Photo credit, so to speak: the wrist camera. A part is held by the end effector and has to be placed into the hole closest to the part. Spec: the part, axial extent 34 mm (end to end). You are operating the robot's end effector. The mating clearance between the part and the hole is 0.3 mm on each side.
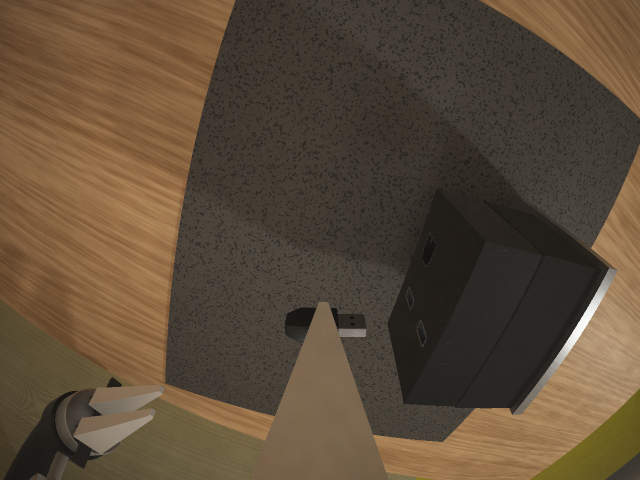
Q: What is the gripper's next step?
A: Tilt the part's rear end 9° up in the image and 7° closer to the camera, pivoting on its tip. Twist it 6° clockwise, as seen from its rear end. Move the part 3.8 mm farther from the camera. Then guide it straight in.
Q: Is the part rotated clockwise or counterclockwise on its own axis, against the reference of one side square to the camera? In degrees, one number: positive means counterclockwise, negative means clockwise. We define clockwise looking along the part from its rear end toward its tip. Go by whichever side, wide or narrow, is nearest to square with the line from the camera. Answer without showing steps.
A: -34
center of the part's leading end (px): [364, 325]
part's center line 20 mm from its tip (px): [319, 324]
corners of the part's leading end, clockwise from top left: [364, 313], [366, 328], [365, 337], [363, 322]
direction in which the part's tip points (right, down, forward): [1.00, 0.02, 0.00]
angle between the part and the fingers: 90°
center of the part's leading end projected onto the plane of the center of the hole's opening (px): [424, 334]
